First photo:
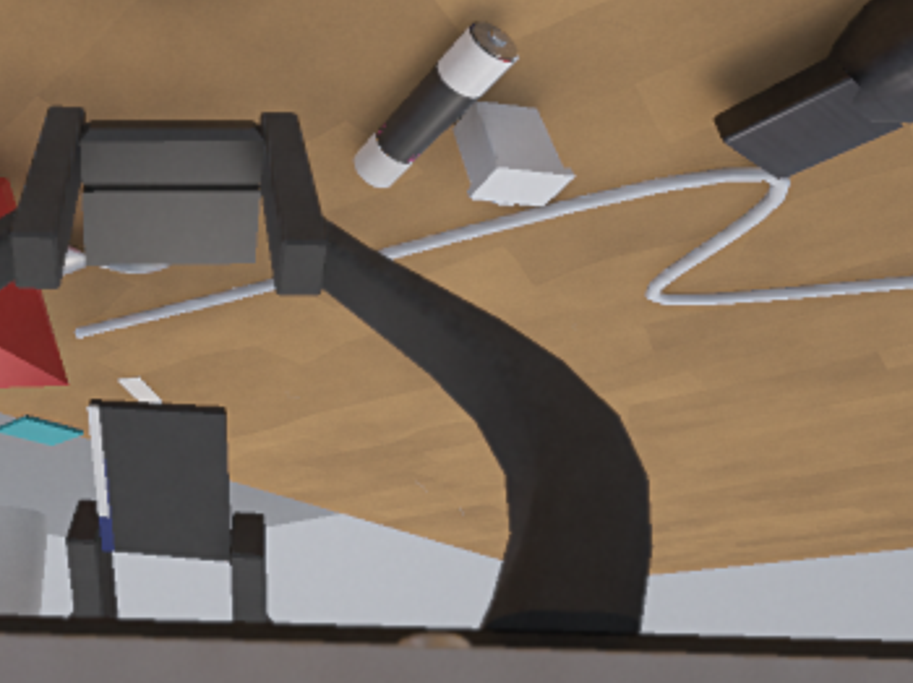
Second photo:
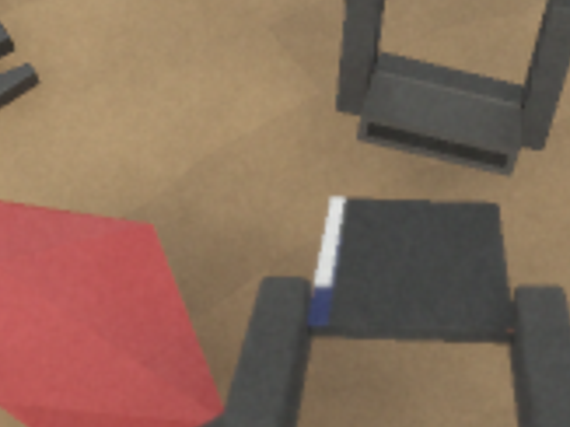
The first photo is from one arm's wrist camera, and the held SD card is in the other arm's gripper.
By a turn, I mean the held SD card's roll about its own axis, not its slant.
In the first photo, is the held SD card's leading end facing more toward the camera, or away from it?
toward

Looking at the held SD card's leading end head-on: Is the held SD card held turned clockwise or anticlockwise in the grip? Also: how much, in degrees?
0°
